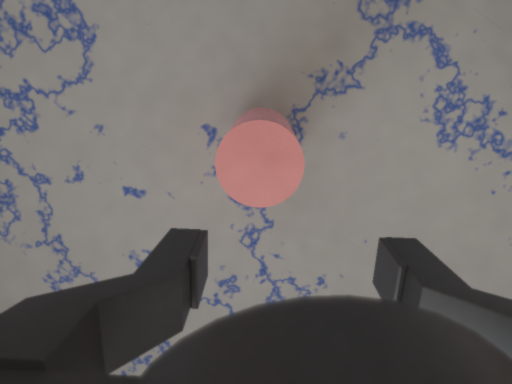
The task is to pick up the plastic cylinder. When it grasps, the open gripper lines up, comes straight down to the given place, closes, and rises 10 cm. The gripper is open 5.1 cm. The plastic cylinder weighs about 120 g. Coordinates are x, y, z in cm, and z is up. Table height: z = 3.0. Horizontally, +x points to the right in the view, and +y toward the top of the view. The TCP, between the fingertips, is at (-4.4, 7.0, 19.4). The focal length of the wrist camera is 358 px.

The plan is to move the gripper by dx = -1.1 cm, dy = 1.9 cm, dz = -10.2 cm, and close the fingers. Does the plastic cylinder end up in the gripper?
Yes.

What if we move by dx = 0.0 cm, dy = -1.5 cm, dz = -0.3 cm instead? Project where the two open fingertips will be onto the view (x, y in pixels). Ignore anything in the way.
(211, 289) and (367, 296)

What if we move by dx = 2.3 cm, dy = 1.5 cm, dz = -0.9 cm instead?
(284, 196) and (447, 203)
